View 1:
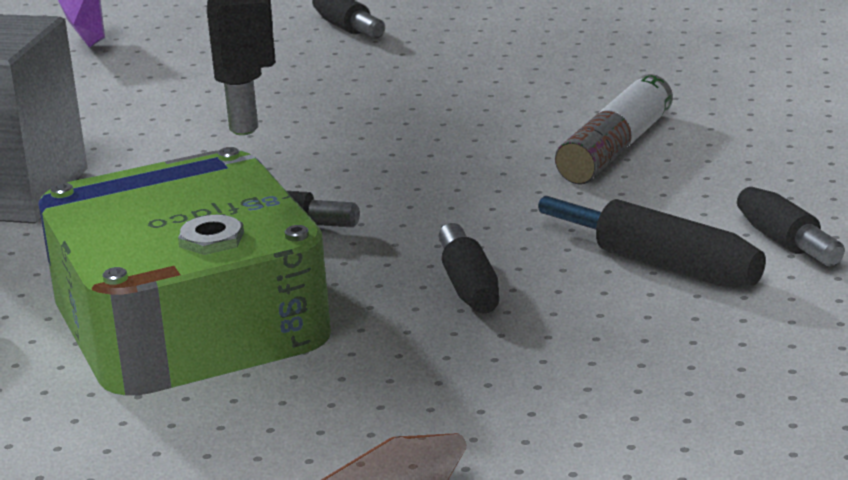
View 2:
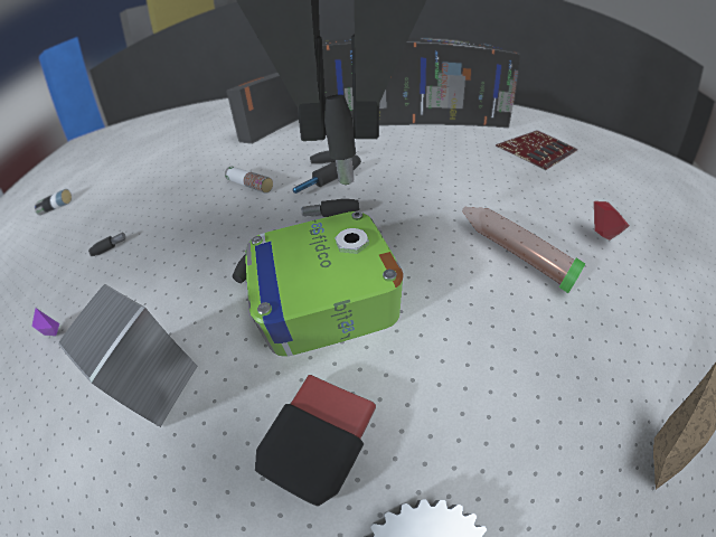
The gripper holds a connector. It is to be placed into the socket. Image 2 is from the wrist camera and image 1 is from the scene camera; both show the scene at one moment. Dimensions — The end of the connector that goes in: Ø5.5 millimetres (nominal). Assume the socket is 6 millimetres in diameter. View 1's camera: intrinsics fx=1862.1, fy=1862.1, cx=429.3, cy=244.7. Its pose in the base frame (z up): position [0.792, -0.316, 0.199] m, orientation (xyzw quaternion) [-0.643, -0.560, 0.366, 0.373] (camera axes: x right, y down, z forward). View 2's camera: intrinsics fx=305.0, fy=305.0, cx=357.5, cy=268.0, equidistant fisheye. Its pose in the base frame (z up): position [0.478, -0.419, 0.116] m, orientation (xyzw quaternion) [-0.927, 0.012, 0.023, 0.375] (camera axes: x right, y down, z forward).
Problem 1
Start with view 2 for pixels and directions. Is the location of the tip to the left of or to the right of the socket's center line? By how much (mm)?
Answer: Left, 0.1 mm
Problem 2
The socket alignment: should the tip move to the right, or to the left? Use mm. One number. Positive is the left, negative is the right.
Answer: -0.1
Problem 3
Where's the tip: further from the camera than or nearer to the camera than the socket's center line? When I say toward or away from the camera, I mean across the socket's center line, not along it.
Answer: Further
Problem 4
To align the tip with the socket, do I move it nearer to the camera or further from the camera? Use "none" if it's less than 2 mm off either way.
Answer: Nearer
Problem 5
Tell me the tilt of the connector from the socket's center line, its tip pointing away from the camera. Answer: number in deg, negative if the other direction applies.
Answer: 0
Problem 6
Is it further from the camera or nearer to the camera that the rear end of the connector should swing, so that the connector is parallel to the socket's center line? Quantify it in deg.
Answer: 0°
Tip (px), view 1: (244, 131)
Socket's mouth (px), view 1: (210, 228)
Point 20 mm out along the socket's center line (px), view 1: (199, 131)
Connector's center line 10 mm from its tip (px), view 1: (238, 80)
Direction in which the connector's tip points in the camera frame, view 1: [0.06, 0.91, 0.41]
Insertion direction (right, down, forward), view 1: [0.05, 0.89, 0.45]
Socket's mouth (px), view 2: (351, 238)
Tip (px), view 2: (346, 182)
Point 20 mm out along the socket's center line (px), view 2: (347, 191)
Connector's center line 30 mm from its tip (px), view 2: (335, 99)
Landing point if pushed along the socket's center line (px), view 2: (350, 224)
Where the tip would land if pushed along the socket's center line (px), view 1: (254, 222)
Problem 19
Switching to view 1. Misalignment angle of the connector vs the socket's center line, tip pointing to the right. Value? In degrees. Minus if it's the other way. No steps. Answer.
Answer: 0
